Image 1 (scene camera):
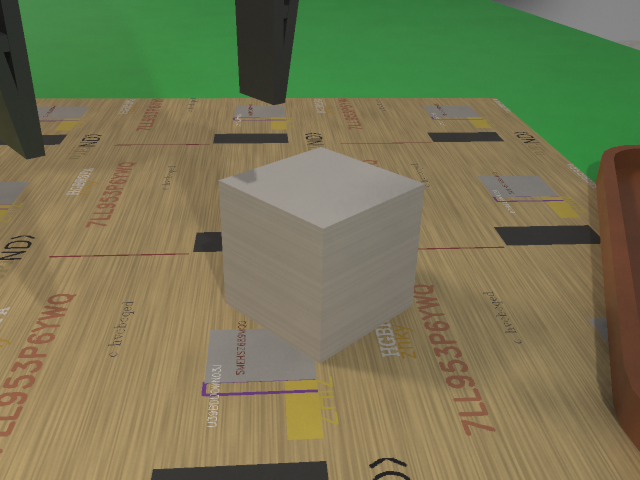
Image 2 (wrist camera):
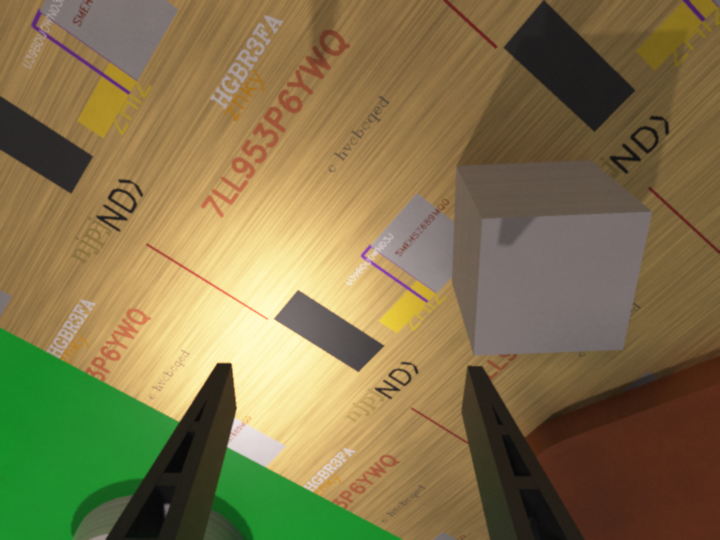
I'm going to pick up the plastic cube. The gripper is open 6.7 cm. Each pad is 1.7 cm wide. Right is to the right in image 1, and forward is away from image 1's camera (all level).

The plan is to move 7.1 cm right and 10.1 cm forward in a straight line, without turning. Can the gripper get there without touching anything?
Yes
